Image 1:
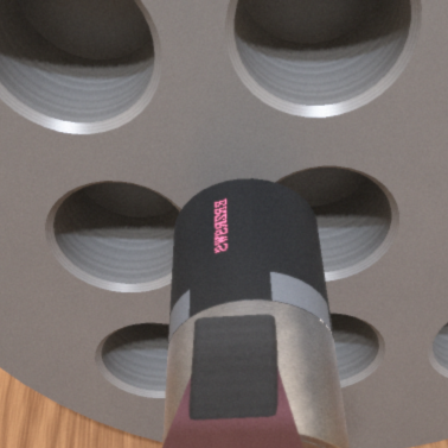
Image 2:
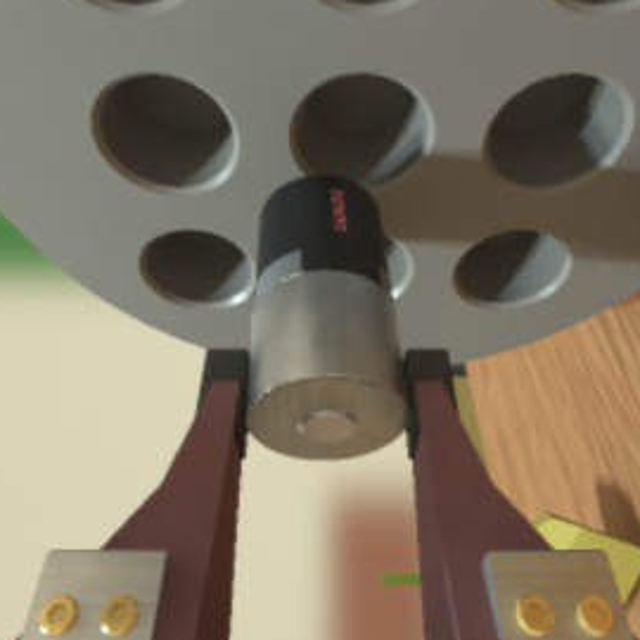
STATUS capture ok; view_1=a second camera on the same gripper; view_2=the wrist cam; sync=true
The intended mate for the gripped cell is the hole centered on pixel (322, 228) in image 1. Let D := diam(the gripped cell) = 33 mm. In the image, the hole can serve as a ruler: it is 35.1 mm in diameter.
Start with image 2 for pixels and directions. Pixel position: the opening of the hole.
[361, 139]
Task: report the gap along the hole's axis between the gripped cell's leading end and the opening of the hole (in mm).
12.4 mm
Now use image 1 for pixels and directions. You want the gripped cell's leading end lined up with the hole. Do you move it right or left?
Right
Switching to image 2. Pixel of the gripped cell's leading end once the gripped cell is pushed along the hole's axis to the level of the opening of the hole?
[320, 194]
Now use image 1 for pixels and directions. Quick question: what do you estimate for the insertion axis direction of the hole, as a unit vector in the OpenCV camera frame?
[0.00, -0.74, 0.68]
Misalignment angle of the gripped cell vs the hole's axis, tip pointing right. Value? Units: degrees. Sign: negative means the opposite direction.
-2
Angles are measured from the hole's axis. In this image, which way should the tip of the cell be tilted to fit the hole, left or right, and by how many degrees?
Right, 2 degrees
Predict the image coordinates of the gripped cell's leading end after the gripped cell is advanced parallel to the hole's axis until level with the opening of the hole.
[245, 199]
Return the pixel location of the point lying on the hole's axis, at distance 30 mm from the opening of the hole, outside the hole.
[332, 318]
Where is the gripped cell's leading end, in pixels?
[246, 233]
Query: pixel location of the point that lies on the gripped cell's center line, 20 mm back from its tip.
[249, 299]
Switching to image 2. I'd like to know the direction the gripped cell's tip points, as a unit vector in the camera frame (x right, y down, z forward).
[-0.03, -0.72, 0.70]
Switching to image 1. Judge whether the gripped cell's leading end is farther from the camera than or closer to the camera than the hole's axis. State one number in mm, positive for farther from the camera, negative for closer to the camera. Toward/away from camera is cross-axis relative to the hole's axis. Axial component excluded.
-11.1
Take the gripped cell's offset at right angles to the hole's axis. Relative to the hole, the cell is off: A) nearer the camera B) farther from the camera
A
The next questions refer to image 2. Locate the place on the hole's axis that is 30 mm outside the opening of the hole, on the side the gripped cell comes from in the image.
[366, 214]
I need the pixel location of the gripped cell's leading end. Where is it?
[320, 223]
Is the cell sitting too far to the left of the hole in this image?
Yes
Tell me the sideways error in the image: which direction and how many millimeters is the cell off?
Left, 11.6 mm
